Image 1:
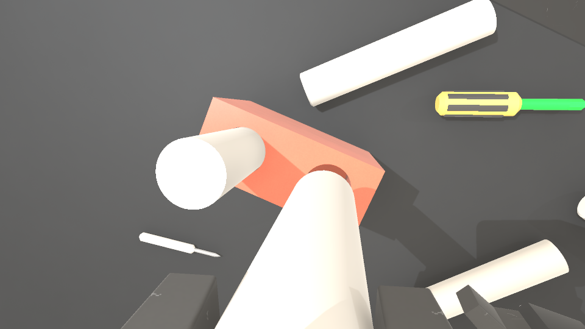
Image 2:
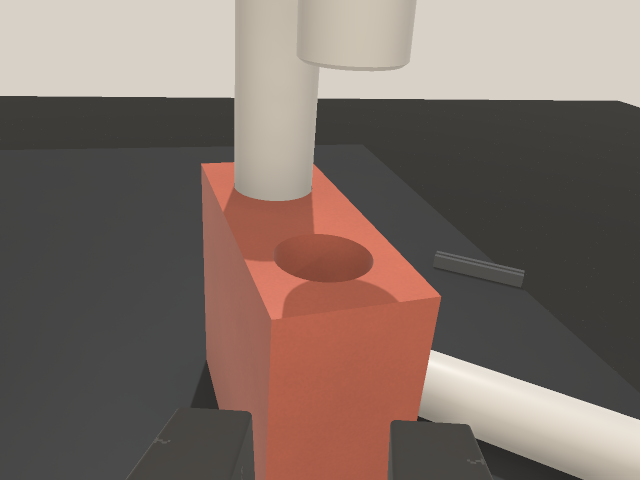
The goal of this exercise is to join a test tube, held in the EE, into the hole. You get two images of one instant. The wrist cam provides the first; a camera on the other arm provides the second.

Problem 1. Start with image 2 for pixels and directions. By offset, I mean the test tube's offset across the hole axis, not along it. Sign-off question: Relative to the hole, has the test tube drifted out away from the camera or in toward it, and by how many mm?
Out away from the camera, 4.2 mm
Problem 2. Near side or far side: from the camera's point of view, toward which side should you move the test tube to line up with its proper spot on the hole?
Near side
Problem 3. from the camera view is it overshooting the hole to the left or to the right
to the right
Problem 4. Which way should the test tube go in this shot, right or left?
It should go left.
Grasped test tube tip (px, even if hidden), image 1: (322, 200)
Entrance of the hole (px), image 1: (326, 187)
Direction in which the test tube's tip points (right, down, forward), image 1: [0.12, -0.17, 0.98]
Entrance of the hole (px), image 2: (323, 256)
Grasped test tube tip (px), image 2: (352, 62)
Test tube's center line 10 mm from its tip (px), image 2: (355, 14)
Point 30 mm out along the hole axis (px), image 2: (332, 141)
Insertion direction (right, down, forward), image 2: [-0.07, 0.89, 0.45]
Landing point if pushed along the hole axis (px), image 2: (335, 249)
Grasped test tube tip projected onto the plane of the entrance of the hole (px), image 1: (325, 178)
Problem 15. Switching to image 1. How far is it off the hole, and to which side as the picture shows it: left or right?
0.9 mm to the left
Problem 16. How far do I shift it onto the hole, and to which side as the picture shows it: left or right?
0.9 mm to the right
